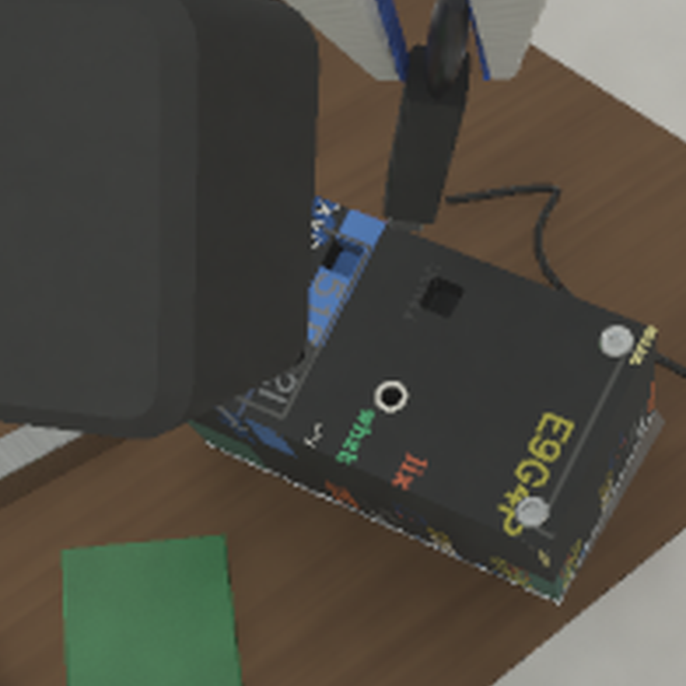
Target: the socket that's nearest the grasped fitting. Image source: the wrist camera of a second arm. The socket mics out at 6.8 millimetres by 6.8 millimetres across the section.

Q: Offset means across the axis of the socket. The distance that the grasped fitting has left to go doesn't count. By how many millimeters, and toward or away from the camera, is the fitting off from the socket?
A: 3.3 mm away from the camera.
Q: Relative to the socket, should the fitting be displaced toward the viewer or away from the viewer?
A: Toward the viewer
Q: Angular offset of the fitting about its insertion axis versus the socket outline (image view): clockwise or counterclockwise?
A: counterclockwise
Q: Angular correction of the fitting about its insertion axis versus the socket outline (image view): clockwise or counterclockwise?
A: clockwise
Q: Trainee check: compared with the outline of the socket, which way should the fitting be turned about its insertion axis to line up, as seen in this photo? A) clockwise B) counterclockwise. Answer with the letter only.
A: A
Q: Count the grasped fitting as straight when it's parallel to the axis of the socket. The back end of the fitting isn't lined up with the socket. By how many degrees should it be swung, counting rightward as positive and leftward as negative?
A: -16°
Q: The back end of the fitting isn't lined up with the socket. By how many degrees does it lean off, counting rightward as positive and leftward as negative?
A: +16°
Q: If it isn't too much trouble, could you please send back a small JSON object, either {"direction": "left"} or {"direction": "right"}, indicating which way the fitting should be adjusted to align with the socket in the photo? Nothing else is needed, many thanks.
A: {"direction": "right"}
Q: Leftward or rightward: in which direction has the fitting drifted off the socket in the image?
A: Leftward
